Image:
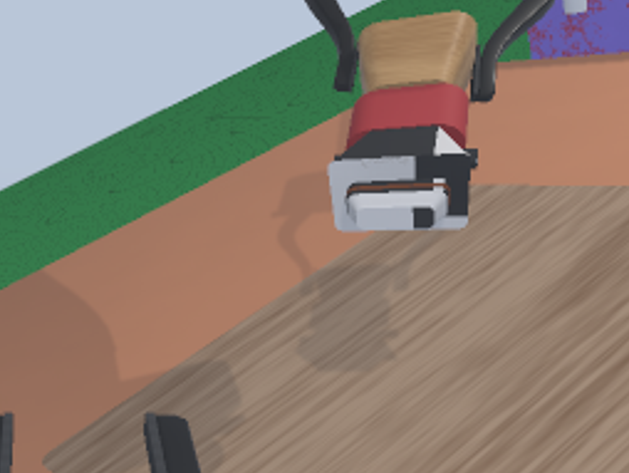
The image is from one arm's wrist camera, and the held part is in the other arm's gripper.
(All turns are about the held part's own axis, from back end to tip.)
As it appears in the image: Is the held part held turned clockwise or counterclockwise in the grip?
counterclockwise

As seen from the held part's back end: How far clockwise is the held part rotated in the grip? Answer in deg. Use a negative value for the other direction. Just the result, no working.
13
